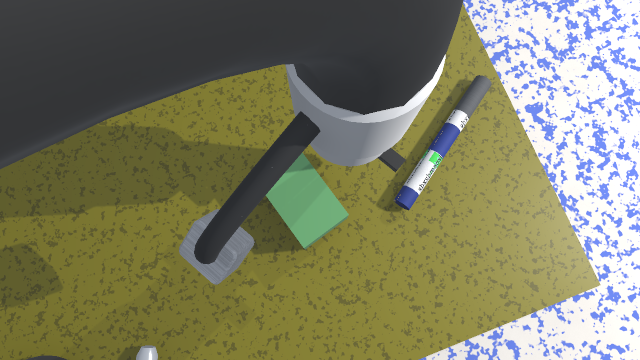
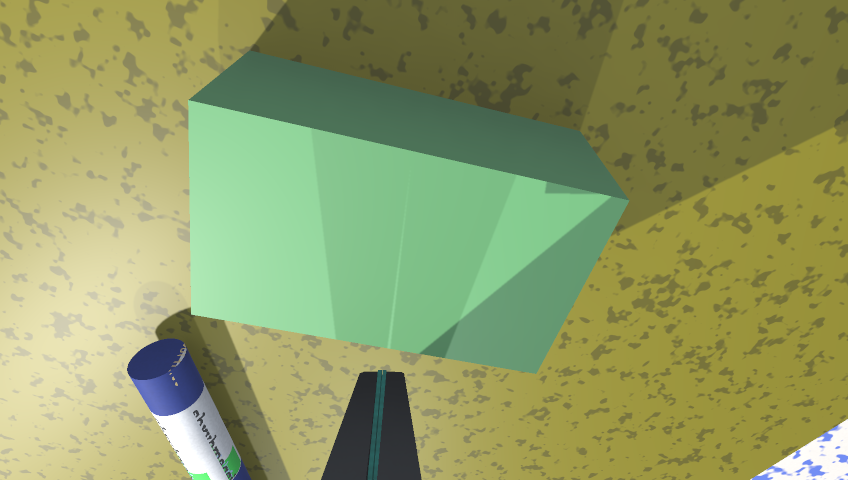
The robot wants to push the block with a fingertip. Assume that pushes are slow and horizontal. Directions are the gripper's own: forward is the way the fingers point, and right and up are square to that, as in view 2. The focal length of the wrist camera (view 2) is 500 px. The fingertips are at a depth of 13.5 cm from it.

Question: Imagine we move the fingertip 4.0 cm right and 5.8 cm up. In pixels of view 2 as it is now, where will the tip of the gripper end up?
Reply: [565, 190]

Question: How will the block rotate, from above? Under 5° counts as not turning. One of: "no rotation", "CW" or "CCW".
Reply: CCW
